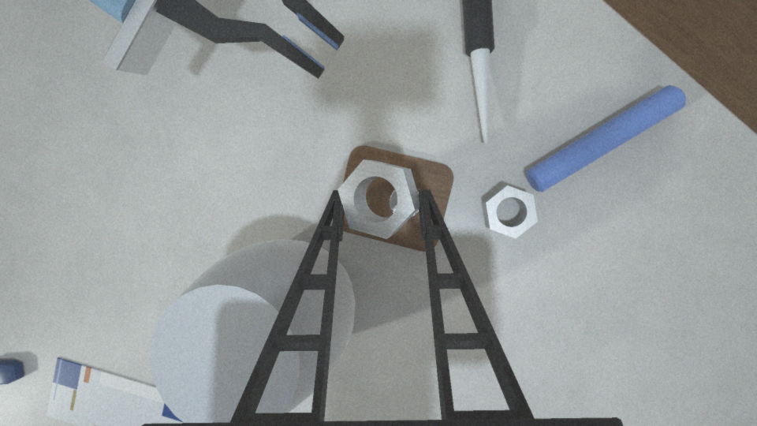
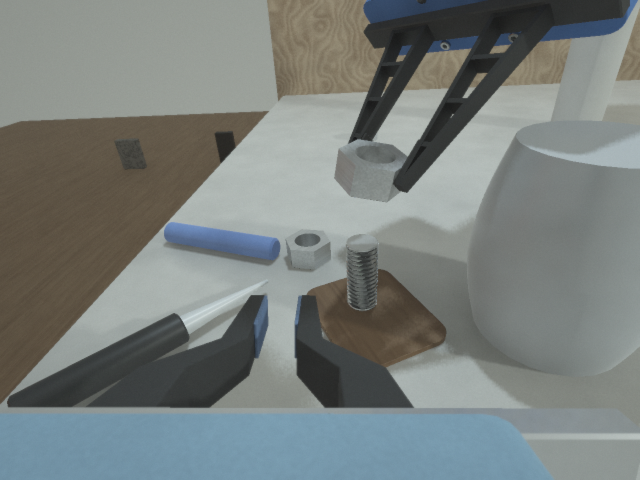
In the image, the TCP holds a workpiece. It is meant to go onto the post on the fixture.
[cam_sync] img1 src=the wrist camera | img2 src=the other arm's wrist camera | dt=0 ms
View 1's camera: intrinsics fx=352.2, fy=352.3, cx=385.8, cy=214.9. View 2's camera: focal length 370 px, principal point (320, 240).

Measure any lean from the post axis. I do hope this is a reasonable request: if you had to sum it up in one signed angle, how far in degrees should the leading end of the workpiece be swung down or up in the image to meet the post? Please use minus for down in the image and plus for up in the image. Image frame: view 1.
-4°
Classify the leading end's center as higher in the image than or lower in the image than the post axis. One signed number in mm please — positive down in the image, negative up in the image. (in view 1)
-3
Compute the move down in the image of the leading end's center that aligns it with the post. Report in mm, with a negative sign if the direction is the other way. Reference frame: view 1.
3
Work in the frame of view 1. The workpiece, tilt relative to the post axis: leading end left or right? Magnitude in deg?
Right, 11 deg
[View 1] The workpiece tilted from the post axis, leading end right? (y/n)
Yes
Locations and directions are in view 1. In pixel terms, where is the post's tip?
(405, 201)
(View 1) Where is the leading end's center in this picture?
(385, 196)
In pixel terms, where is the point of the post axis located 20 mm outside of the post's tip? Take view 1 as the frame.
(403, 202)
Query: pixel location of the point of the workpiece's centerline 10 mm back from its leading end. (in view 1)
(378, 198)
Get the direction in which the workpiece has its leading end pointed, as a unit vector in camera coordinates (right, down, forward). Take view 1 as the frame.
[0.27, -0.12, 0.95]
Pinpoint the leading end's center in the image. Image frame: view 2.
(368, 184)
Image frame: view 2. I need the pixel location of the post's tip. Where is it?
(362, 241)
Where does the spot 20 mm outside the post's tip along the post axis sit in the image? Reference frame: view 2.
(362, 204)
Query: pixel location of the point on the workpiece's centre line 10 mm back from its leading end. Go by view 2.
(373, 162)
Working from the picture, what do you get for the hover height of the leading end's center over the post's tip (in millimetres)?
32 mm
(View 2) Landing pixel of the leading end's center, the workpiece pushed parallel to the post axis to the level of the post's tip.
(368, 249)
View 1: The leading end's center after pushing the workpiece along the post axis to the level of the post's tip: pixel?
(391, 196)
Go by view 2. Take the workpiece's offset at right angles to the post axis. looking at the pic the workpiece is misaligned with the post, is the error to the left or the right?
to the right
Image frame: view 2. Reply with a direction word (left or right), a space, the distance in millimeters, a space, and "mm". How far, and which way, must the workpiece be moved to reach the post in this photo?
left 3 mm
